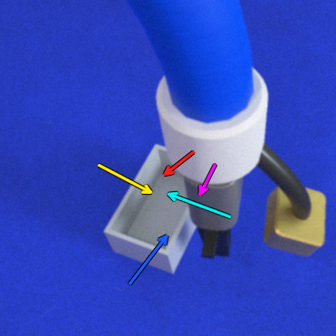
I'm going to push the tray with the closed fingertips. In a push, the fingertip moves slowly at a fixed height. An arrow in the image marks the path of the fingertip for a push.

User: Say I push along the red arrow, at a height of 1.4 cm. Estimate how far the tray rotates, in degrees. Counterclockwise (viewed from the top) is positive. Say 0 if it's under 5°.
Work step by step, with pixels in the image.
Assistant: The push goes from (192, 152) to (165, 174).
In the image, it goes mostly left.
The center of mass is at (164, 209).
The push's line passes above the center of mass.
Pushing left, above the center of mass, turns it counterclockwise.
Answer: 15
